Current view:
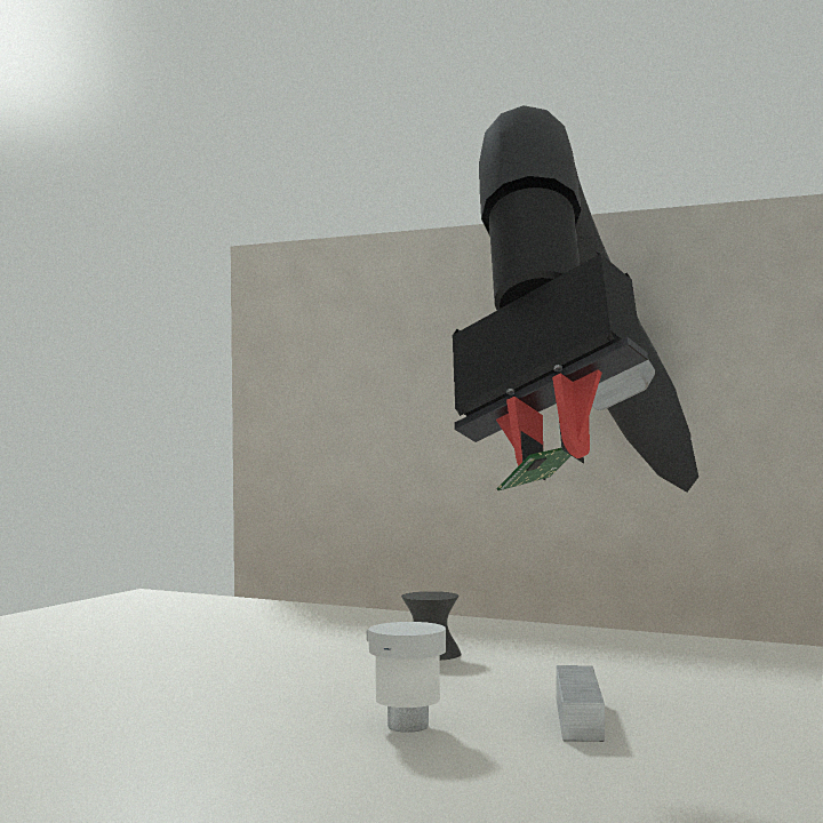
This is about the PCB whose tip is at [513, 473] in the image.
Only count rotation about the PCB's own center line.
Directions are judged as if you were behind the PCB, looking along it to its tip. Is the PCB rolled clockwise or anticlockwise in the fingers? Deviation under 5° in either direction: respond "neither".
Clockwise

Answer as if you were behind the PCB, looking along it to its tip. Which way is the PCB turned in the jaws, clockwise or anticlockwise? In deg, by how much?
Clockwise, 19.1°

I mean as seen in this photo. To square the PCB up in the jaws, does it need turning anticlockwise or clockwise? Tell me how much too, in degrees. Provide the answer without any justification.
Clockwise, 19.1°
